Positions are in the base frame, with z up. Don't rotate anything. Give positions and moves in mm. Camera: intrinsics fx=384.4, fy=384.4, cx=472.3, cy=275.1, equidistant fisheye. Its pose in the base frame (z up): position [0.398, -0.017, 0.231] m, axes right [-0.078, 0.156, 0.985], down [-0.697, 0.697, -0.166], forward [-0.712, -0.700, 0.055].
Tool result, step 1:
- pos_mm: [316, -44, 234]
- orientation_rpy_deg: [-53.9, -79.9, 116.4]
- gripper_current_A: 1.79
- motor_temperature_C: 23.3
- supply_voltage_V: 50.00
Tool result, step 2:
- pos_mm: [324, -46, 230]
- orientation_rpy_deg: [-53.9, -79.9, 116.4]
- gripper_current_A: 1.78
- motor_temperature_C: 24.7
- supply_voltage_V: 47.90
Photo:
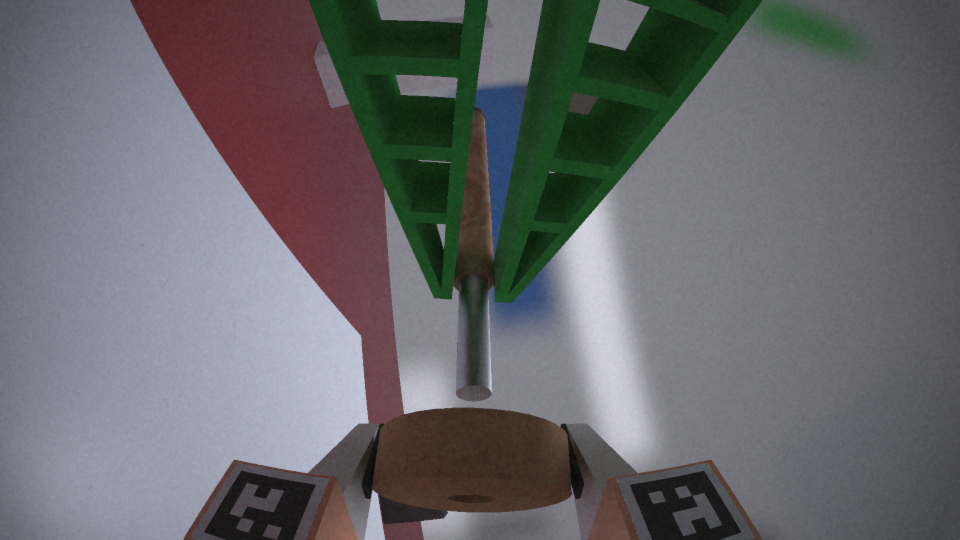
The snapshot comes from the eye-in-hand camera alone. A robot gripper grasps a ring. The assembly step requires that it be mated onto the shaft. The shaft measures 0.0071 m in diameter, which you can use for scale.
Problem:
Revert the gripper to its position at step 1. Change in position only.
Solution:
[-8, 2, 4]
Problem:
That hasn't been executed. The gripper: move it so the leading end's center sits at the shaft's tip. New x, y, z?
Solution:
[326, -56, 232]
